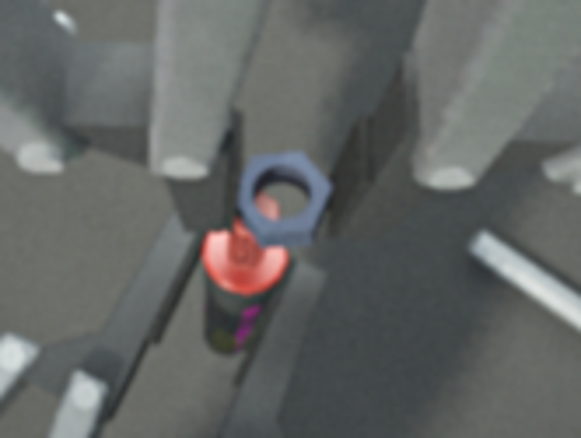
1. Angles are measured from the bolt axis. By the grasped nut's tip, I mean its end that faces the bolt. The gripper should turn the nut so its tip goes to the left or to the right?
So the tip goes to the left.
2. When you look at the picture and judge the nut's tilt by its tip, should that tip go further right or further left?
The tip should go further left.
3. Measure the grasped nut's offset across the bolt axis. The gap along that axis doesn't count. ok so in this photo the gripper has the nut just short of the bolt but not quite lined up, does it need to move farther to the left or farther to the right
farther to the left
